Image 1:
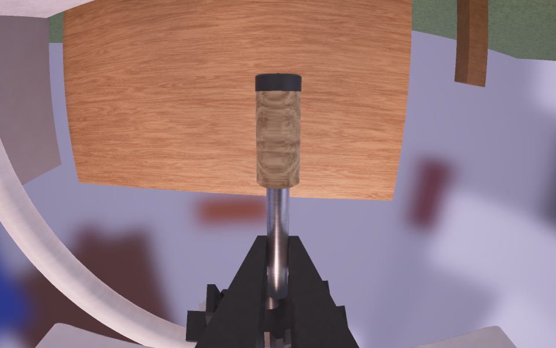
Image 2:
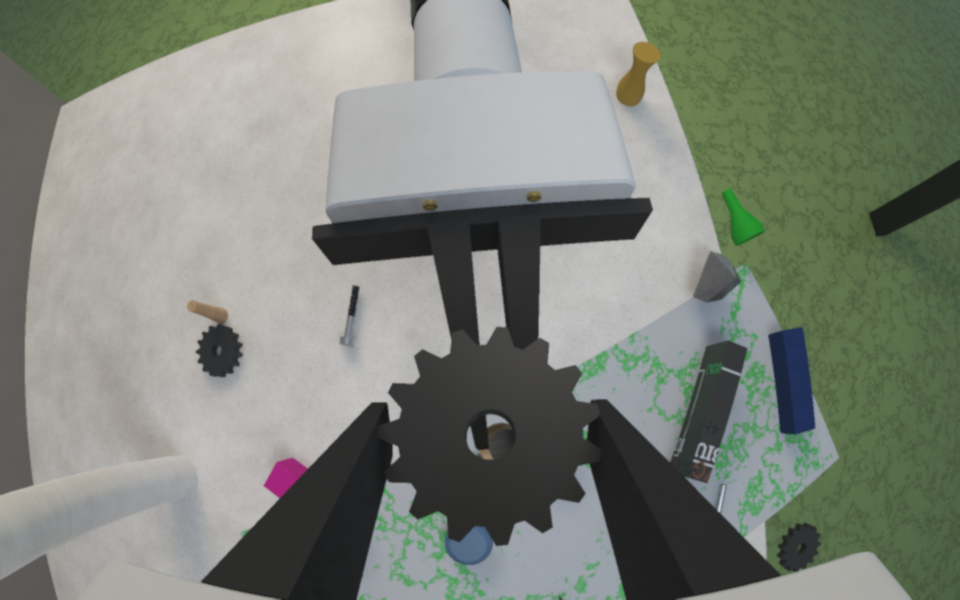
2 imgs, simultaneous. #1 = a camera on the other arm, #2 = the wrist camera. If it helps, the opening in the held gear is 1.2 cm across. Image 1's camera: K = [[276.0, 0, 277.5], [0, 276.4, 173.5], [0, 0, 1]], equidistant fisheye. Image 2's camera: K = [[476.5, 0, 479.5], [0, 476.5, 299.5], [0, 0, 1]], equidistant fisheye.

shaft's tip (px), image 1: (277, 293)
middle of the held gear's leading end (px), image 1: (268, 301)
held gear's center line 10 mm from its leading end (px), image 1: (269, 316)
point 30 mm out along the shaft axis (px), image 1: (277, 332)
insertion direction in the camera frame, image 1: [0.00, -0.96, -0.27]
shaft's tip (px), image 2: (507, 447)
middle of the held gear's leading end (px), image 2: (490, 437)
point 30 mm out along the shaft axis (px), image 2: (513, 449)
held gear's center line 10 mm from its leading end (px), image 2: (490, 434)
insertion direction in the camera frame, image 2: [0.02, 0.29, 0.96]
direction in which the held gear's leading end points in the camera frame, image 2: [0.01, 0.35, 0.94]
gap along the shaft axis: 3 mm
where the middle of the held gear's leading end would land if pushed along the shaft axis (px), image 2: (490, 437)
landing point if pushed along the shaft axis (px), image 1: (268, 296)

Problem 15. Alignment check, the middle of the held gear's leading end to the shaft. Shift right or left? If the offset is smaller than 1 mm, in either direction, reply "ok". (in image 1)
right

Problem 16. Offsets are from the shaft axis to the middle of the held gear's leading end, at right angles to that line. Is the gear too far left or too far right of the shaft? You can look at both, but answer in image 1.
left

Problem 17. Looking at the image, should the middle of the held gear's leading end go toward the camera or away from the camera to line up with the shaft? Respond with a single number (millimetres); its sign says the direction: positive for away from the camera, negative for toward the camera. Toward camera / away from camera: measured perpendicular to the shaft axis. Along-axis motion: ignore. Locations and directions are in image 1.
3

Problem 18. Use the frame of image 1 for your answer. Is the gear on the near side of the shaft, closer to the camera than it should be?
Yes

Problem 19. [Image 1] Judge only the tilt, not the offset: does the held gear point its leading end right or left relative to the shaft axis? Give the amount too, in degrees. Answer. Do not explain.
left, 0.6°

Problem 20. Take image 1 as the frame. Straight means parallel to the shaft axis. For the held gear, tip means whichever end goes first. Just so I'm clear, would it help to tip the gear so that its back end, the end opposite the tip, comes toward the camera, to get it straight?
No

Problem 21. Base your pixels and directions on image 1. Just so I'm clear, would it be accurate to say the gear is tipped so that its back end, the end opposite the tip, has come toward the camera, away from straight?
Yes
